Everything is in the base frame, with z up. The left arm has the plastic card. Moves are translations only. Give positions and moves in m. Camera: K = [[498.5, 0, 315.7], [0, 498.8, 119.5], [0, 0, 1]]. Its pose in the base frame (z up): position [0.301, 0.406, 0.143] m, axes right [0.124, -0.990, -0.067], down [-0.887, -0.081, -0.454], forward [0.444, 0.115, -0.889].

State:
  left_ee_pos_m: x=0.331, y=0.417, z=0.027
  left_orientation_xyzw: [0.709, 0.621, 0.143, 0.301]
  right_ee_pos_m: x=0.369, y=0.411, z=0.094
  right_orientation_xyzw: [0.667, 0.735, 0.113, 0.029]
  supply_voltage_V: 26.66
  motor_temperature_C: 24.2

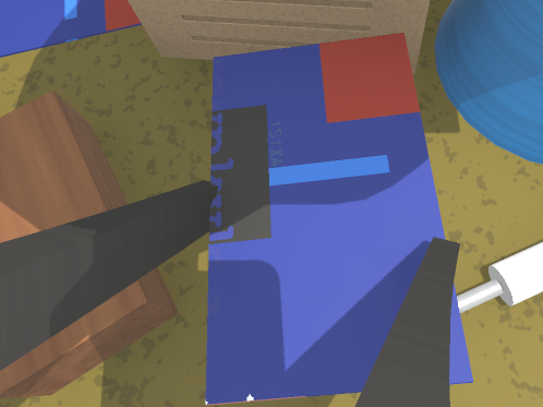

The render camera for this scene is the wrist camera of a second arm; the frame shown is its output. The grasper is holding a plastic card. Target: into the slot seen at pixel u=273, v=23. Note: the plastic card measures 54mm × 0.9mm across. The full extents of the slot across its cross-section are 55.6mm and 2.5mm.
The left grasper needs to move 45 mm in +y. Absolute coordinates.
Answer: x=0.331, y=0.462, z=0.027

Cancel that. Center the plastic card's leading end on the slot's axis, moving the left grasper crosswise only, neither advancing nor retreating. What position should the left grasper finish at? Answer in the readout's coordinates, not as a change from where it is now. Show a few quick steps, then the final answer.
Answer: Now at x=0.331, y=0.417, z=0.027
Move by x=0.000, y=0.011, z=0.000
x: 0.331 + 0.000 = 0.331
y: 0.417 + 0.011 = 0.428
z: 0.027 + 0.000 = 0.027
Answer: x=0.331, y=0.428, z=0.027
